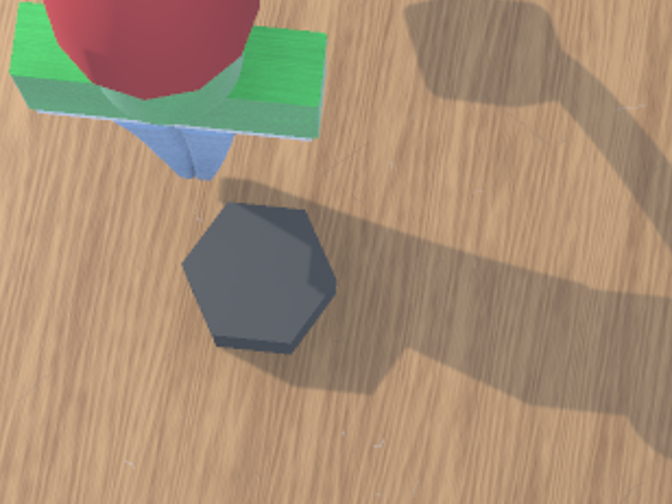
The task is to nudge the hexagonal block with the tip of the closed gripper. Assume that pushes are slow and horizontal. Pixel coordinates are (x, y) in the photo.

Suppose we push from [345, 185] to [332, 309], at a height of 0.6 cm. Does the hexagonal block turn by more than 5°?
Yes
